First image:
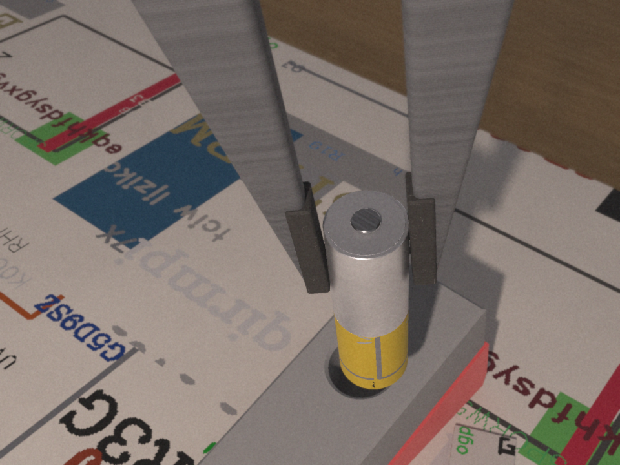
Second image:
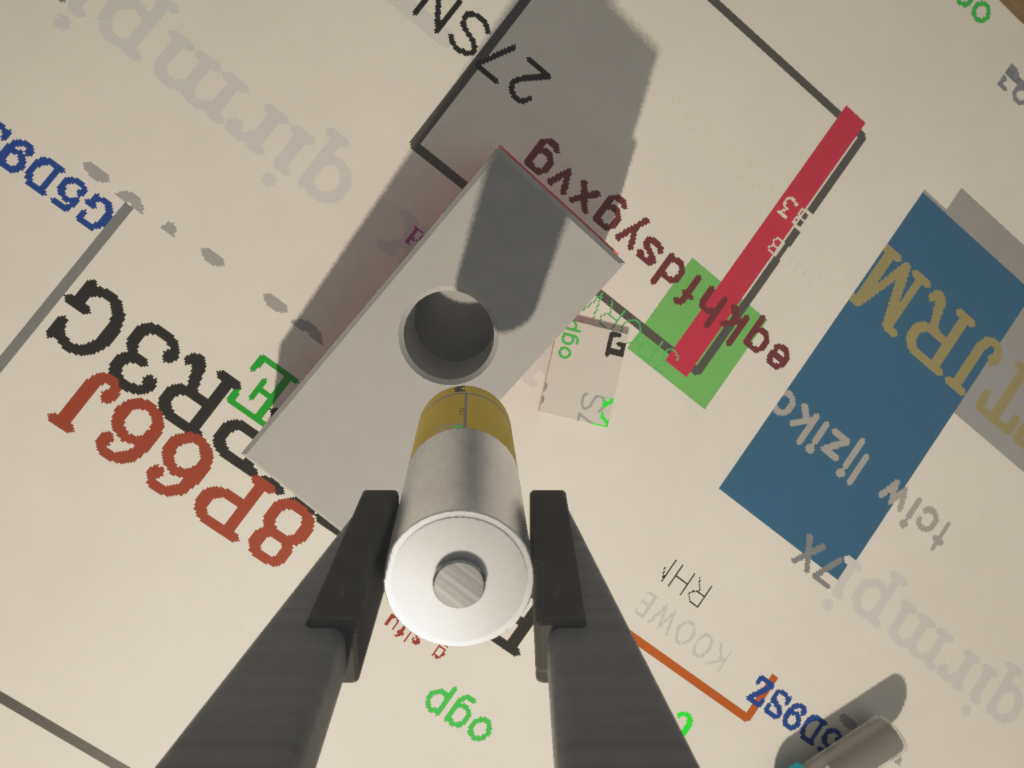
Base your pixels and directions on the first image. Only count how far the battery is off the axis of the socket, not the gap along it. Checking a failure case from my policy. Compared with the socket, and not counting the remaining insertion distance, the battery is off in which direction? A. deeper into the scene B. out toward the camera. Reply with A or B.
B
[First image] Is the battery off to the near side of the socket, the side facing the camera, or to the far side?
near
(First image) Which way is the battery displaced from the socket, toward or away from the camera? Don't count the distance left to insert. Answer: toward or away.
toward
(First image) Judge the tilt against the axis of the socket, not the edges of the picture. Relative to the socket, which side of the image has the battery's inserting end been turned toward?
Left
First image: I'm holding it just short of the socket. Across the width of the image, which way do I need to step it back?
To the left.
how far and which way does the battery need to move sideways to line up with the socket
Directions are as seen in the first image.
4 mm left
